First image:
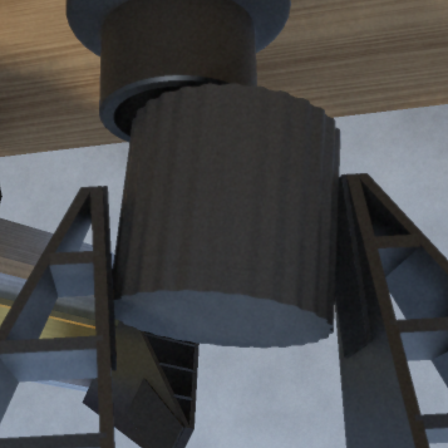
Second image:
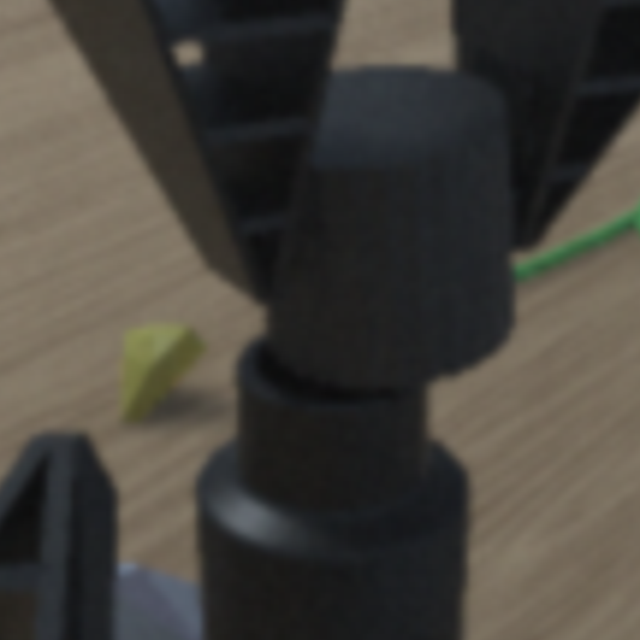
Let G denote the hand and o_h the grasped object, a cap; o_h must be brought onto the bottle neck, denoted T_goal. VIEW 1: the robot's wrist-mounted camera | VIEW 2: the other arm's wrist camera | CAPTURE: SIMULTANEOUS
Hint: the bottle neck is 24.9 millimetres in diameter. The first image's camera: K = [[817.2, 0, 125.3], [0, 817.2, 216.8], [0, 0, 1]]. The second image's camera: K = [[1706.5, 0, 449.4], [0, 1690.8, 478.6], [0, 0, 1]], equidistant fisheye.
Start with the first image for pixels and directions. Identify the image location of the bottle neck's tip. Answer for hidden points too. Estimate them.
x=178, y=118
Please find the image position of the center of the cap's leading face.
x=234, y=135
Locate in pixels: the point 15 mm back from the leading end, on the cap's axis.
x=226, y=225
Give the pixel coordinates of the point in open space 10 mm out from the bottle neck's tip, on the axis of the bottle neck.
x=179, y=177
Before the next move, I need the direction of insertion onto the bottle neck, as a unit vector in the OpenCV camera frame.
[0.01, -0.94, 0.34]
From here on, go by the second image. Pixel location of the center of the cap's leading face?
x=391, y=323
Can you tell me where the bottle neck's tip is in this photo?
x=333, y=359
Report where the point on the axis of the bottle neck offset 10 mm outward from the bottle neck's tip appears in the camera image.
x=333, y=289
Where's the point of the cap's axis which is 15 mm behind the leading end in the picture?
x=382, y=220
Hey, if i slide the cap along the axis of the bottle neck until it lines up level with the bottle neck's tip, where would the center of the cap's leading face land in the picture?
x=390, y=343
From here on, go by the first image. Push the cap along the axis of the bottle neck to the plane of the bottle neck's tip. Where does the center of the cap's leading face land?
x=233, y=119
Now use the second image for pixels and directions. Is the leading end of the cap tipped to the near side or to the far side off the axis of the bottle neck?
Far side
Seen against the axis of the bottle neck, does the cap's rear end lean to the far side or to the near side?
Near side
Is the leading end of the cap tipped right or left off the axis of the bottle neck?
Right
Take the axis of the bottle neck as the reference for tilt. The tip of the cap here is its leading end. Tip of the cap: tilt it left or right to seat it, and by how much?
Left by 5°
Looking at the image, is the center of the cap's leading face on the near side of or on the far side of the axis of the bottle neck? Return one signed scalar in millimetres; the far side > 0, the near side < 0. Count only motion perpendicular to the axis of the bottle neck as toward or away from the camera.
4.8
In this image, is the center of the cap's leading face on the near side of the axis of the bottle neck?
No
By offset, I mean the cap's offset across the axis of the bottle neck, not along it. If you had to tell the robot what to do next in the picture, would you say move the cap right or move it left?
I'd say move it left.
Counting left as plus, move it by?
7.3 mm
